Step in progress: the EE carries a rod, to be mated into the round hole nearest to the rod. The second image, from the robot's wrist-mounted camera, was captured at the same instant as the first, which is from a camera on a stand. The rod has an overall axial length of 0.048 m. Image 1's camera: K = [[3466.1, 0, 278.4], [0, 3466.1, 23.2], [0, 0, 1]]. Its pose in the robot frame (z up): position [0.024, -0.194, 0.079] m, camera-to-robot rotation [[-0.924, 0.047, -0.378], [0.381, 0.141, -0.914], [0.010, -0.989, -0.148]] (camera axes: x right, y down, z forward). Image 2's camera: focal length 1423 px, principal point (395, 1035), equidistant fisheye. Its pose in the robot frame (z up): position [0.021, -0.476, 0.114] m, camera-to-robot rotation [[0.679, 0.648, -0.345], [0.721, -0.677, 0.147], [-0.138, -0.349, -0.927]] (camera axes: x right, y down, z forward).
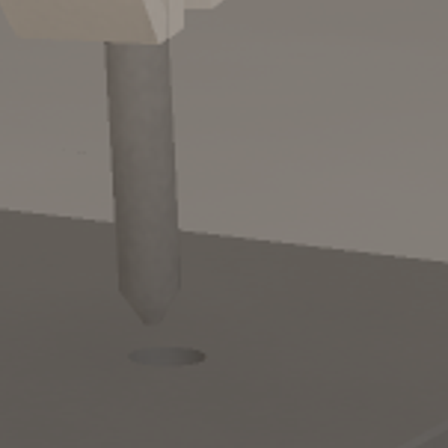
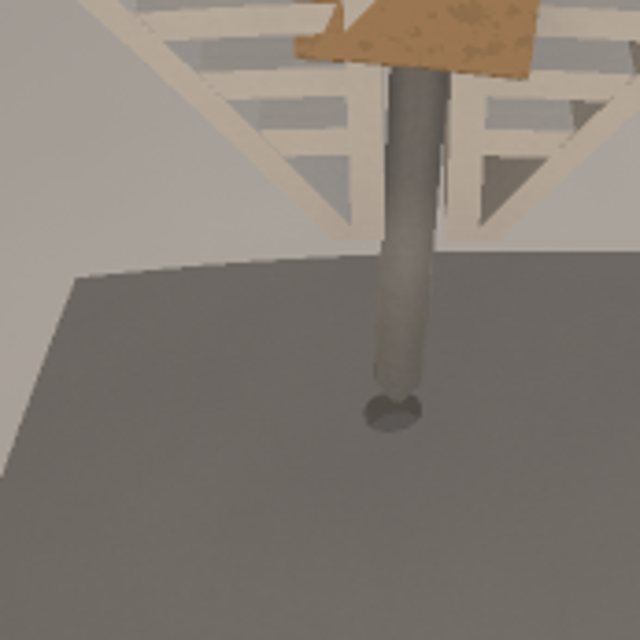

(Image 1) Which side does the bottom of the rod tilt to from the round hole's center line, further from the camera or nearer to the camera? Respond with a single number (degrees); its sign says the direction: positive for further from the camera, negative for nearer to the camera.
10.2

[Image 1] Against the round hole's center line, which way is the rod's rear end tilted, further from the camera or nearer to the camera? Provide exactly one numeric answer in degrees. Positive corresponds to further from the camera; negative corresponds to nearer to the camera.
-10.2

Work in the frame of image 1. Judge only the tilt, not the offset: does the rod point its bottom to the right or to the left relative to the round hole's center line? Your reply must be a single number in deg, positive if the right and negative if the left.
3.2

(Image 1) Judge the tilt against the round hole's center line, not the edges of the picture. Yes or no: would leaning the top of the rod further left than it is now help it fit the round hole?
no
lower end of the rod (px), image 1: (152, 321)
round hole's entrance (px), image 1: (167, 356)
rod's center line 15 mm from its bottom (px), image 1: (141, 122)
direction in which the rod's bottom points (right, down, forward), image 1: [0.04, 0.95, 0.32]
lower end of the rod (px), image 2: (397, 397)
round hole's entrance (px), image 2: (392, 411)
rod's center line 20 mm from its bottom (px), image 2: (408, 225)
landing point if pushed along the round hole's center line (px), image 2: (400, 416)
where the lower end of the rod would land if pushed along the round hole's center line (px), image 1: (152, 357)
